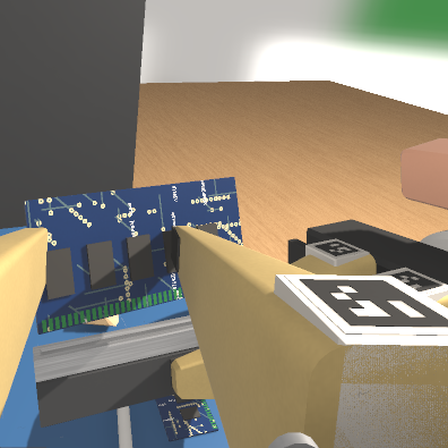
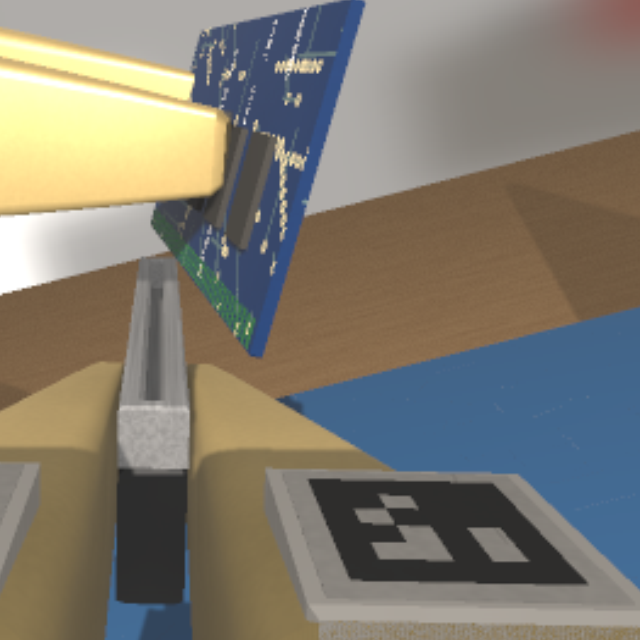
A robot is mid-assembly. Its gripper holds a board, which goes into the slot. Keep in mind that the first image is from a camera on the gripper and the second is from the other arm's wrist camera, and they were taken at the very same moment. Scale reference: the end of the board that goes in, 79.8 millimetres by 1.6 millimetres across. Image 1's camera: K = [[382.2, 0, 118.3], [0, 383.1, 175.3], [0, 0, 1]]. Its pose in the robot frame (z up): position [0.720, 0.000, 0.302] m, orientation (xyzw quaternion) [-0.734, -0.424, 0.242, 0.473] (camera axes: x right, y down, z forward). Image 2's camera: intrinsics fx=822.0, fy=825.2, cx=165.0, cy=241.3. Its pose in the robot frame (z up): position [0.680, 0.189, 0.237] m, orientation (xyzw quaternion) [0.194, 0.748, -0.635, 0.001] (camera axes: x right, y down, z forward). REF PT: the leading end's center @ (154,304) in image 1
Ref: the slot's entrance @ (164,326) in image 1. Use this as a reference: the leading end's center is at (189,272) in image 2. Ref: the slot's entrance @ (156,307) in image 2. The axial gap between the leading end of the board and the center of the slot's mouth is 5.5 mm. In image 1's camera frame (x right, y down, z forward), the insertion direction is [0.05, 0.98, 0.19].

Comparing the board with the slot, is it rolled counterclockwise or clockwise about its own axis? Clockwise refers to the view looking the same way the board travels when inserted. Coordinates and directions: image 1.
counterclockwise

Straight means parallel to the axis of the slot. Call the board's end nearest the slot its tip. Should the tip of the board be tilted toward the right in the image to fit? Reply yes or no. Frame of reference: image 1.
no

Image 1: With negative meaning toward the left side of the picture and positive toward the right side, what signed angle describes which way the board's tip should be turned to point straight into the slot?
-5°

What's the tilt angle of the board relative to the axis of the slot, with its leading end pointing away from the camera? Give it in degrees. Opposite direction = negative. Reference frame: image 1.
-12

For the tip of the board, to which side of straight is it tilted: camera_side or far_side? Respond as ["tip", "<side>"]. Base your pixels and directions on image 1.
["tip", "camera_side"]

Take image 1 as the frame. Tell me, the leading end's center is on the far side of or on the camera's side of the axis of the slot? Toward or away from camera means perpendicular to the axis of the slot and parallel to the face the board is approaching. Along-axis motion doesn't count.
far side

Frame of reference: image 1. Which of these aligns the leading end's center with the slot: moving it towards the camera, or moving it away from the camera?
towards

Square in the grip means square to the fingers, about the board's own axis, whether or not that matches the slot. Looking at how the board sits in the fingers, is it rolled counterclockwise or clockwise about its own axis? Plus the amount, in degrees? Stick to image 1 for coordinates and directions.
counterclockwise, 22 degrees

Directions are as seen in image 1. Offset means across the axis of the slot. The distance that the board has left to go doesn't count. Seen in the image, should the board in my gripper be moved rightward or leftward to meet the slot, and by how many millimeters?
Rightward, 3.1 mm

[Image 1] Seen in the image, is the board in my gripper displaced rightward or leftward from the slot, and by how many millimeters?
Leftward, 3.1 mm
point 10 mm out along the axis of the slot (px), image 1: (163,299)
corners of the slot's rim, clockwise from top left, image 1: (46,349), (264,304), (268,307), (46,353)
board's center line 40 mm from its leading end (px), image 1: (141,188)
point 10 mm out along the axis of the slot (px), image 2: (158,245)
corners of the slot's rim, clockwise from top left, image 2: (152,260), (163,260), (164,394), (145,393)
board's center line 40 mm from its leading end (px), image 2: (257,22)
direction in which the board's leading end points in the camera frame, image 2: [-0.25, 0.95, 0.16]
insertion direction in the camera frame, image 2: [-0.03, 0.99, 0.17]
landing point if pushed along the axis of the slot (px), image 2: (188,306)
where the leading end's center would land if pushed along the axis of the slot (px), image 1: (155,319)

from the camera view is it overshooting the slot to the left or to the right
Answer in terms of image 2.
to the right

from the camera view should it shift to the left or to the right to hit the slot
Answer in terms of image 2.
to the left
